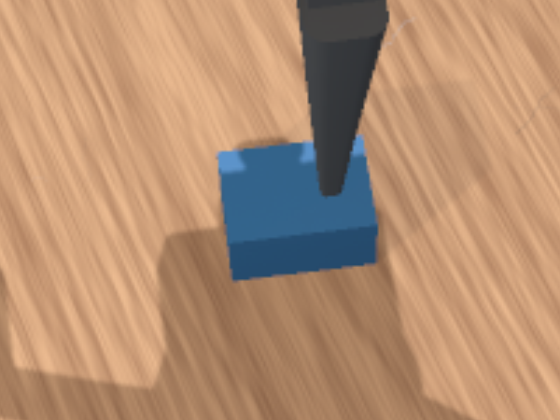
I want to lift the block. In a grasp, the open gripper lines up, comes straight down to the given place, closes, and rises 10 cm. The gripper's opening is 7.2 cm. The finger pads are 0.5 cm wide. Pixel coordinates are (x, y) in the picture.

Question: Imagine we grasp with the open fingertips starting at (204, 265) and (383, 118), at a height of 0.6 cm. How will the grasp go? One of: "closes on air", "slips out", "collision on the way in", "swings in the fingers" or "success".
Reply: slips out
